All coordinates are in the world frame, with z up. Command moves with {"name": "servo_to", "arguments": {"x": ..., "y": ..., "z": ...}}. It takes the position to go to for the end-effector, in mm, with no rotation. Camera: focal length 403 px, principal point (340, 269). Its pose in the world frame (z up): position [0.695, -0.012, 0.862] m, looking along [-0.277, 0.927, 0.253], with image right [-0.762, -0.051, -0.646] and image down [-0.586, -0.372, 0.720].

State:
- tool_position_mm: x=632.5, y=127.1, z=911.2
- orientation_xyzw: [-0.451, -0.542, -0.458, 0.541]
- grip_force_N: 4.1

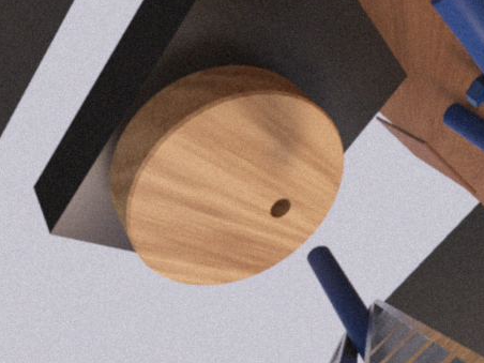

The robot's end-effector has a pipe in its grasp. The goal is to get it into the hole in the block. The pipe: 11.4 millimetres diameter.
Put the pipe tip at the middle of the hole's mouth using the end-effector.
{"name": "servo_to", "arguments": {"x": 656.2, "y": 163.6, "z": 913.5}}
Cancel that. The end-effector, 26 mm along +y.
{"name": "servo_to", "arguments": {"x": 632.5, "y": 153.1, "z": 911.2}}
